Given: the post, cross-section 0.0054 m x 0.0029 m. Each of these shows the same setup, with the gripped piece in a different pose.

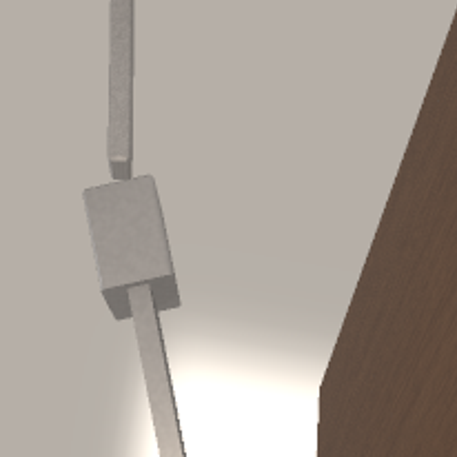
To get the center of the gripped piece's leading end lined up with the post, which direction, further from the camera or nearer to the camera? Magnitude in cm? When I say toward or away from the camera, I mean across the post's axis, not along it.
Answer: Nearer, 0.13 cm
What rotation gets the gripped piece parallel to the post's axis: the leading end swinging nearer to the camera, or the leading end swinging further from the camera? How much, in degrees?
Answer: Further, 1°
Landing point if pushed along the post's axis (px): (124, 176)

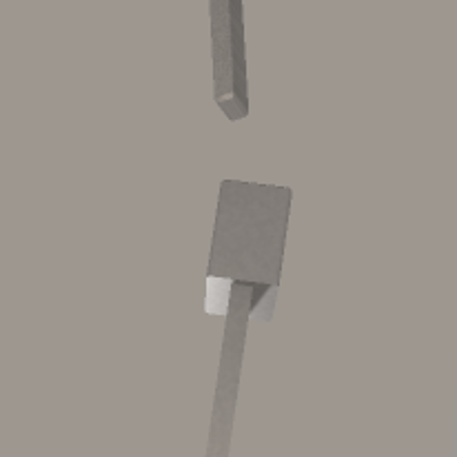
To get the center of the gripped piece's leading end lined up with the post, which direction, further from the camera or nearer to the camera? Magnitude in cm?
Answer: Nearer, 0.53 cm
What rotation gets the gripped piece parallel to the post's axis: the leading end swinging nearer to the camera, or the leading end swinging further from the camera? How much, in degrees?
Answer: Nearer, 1°
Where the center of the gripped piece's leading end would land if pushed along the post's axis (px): (249, 132)

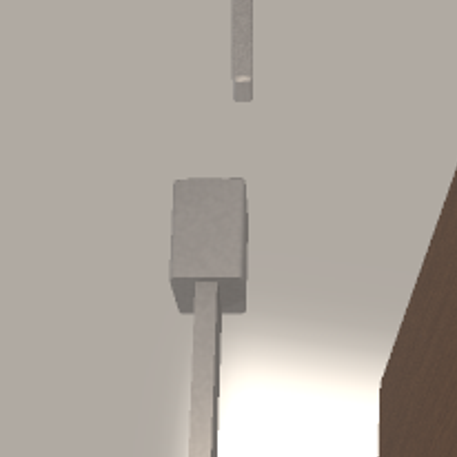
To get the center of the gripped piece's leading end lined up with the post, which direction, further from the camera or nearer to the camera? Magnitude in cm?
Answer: Further, 0.23 cm
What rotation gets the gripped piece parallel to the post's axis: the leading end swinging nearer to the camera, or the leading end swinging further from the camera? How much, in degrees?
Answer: 0°
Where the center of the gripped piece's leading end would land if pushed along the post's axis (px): (212, 82)

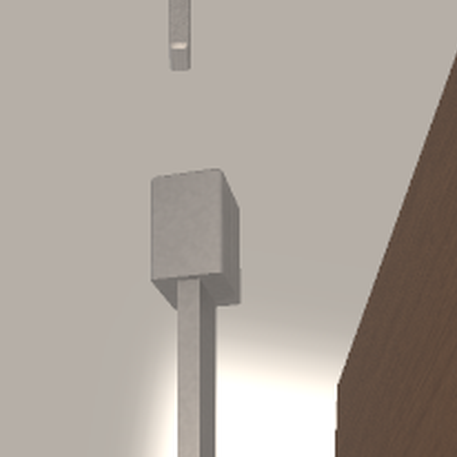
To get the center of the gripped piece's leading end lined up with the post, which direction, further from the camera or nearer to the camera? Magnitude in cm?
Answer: Nearer, 0.01 cm
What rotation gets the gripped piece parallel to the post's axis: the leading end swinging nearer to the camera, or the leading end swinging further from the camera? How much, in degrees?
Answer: Further, 3°
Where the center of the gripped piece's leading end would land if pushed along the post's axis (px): (197, 60)

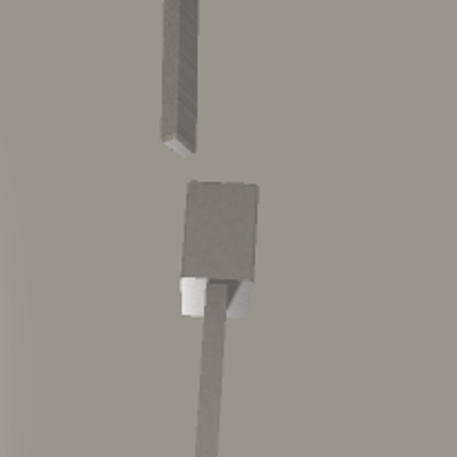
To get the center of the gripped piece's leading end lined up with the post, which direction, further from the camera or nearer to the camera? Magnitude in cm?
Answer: Further, 0.24 cm
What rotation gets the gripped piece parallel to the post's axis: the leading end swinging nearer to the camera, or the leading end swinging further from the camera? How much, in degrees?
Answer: Nearer, 1°
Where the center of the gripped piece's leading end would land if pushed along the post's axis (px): (222, 138)

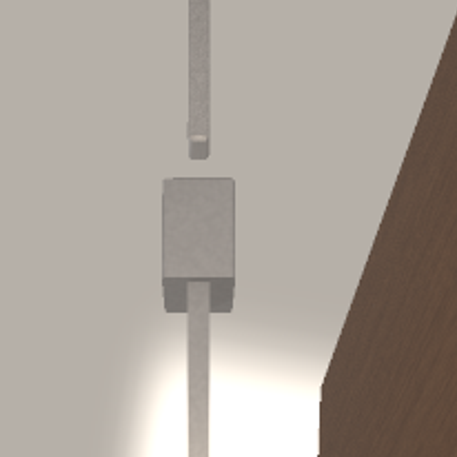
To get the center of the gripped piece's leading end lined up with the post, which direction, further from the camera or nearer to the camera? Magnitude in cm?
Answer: 0.00 cm
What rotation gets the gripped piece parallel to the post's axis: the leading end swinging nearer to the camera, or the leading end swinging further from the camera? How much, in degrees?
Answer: 0°
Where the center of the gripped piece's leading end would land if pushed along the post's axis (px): (198, 150)
